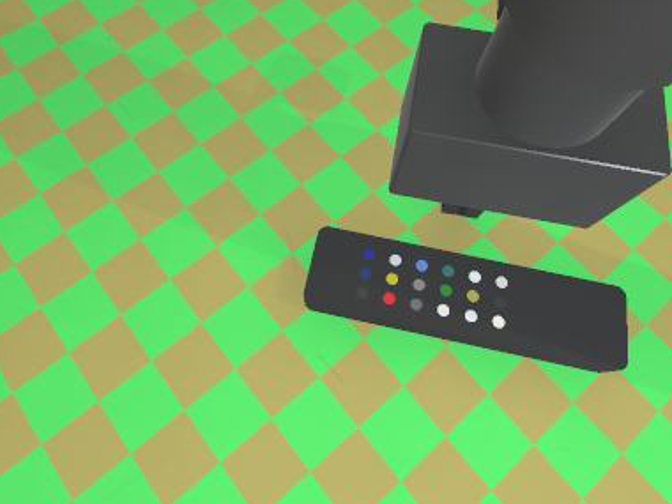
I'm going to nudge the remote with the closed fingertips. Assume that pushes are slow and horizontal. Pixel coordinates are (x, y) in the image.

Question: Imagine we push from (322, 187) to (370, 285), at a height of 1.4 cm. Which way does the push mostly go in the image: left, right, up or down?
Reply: down

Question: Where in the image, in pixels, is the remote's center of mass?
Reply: (461, 298)

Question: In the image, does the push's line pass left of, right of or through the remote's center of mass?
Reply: Left of it

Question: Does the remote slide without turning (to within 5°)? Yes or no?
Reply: No
